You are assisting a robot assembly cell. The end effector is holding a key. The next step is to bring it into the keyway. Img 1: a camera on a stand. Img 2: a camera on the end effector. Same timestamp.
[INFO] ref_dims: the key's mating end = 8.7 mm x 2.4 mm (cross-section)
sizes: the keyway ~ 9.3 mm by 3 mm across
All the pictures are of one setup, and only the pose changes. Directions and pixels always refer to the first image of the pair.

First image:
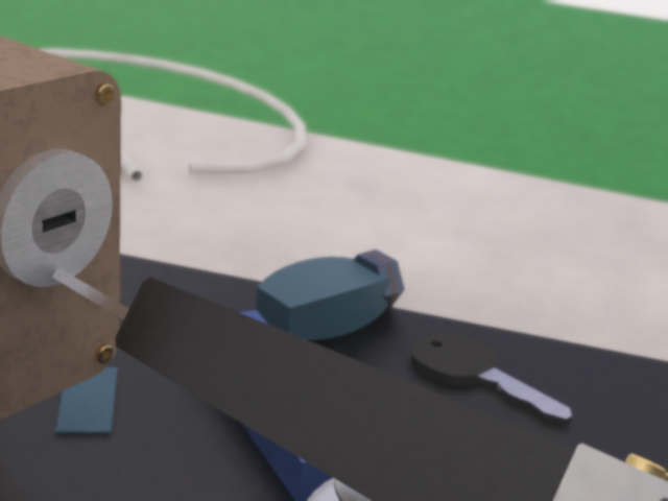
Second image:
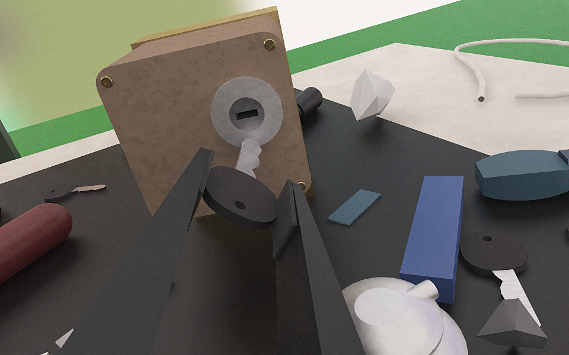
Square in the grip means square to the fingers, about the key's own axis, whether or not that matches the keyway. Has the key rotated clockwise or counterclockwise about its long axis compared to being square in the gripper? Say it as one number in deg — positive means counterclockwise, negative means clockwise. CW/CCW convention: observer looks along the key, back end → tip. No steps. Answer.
-4.5
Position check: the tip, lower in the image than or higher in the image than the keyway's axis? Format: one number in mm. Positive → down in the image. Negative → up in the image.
10.6

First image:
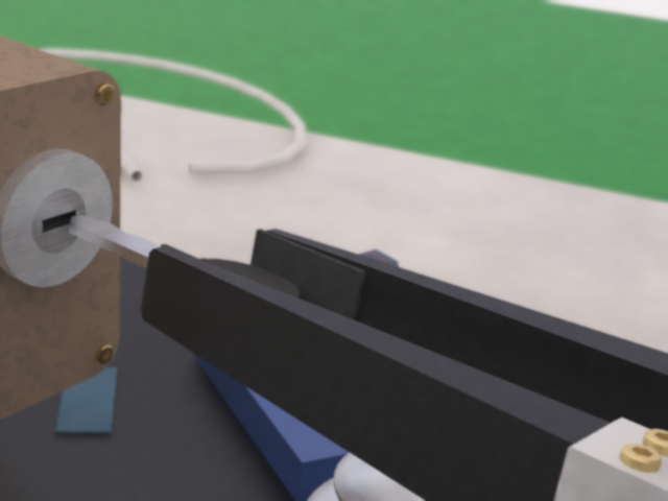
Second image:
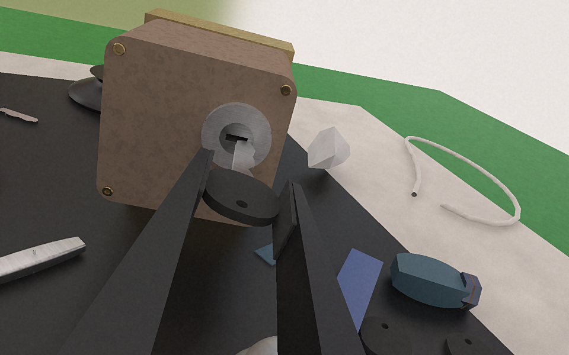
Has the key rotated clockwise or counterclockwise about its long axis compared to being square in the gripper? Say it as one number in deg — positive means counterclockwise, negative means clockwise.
0.0
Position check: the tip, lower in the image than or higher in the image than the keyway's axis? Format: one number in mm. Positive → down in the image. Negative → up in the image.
-1.5
